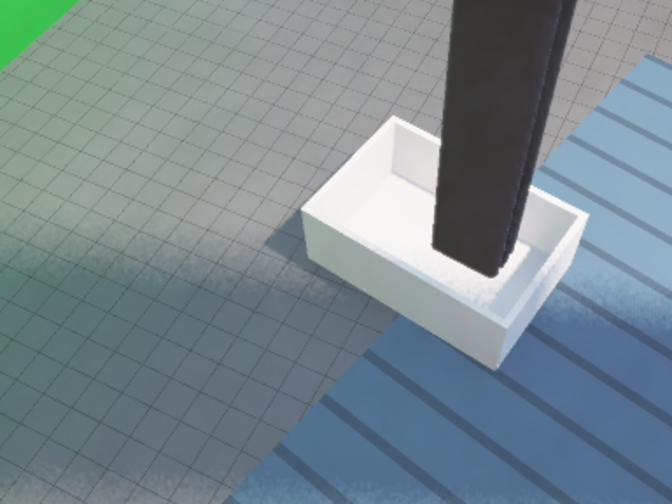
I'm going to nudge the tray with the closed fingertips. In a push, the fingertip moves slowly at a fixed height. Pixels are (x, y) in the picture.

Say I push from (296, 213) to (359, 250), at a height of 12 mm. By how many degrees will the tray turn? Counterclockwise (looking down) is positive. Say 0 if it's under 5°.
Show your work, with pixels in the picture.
In the picture, it goes mostly right.
The center of mass is at (441, 243). Projected to the push's height, it's at (440, 249).
The push's line passes below the center of mass.
Pushing right, below the center of mass, turns it counterclockwise.
Answer: 11
